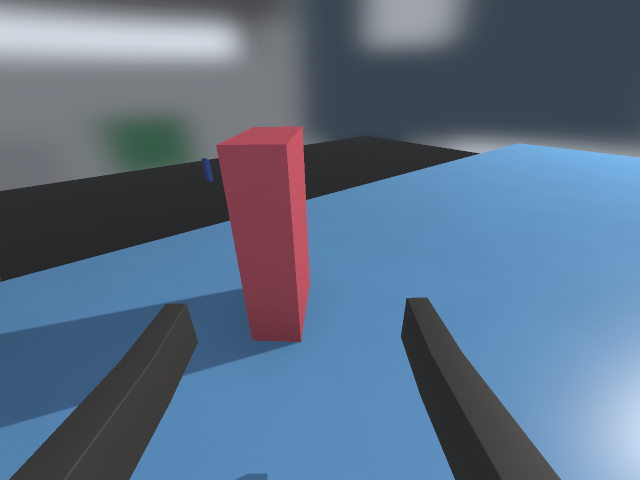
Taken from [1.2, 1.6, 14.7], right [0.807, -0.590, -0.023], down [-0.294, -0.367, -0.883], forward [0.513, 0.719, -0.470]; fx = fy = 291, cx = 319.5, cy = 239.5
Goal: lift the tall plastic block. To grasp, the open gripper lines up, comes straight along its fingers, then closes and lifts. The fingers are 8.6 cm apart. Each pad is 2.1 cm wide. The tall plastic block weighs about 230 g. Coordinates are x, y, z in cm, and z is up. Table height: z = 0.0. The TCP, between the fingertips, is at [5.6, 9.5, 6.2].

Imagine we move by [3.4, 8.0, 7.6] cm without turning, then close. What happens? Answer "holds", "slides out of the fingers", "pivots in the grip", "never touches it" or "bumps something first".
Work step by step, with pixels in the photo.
Open fingertips: [184, 106] and [343, 102]
Their height above the table: 13.8 cm
Way in: clear.
Between the pads: nothing. They close 0.4 cm to the side of it.
Answer: never touches it

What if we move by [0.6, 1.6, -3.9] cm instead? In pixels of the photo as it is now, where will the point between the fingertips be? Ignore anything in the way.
[296, 355]
